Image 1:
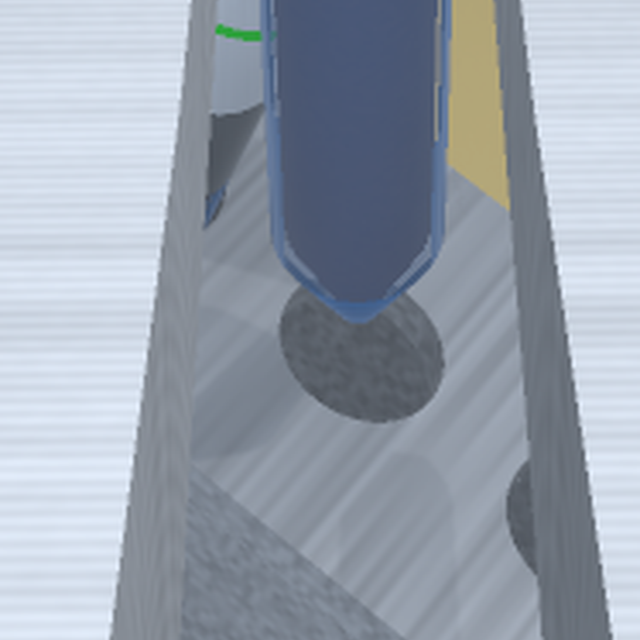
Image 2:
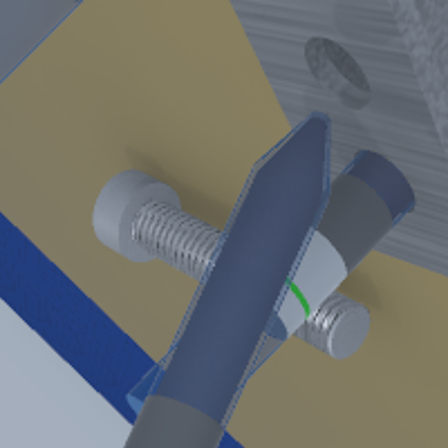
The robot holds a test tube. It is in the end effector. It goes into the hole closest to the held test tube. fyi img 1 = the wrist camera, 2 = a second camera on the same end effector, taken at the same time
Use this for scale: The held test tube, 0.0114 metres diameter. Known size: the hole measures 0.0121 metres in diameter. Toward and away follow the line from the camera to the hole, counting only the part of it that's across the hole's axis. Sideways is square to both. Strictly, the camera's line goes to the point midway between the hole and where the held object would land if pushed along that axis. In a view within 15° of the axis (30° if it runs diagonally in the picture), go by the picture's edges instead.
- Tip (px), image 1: (358, 304)
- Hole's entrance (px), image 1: (362, 345)
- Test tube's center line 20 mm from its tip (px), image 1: (356, 142)
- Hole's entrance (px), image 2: (337, 73)
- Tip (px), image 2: (320, 117)
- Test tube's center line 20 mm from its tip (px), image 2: (262, 246)
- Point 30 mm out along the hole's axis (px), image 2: (189, 226)
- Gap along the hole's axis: 7 mm
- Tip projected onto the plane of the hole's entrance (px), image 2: (353, 83)
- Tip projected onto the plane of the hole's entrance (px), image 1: (327, 359)
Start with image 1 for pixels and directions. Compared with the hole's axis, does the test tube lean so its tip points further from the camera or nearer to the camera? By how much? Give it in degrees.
13 degrees further
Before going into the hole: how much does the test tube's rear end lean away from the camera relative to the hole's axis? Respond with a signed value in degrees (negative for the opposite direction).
-13
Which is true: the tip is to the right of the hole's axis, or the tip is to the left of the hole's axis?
Left
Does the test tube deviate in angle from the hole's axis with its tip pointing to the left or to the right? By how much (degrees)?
14 degrees right
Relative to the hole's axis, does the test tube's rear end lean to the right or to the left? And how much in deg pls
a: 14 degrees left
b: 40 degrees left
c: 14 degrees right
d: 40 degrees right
a
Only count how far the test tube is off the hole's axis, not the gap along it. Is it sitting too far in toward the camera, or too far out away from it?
Too far in toward the camera
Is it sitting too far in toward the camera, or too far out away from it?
Too far in toward the camera
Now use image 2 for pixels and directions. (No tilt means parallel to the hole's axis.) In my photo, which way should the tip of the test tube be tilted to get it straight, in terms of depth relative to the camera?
Toward the camera
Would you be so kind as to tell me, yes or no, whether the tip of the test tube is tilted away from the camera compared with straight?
Yes
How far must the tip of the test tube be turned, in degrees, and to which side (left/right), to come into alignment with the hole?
18 degrees, right
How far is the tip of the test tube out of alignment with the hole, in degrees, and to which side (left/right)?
18 degrees, left
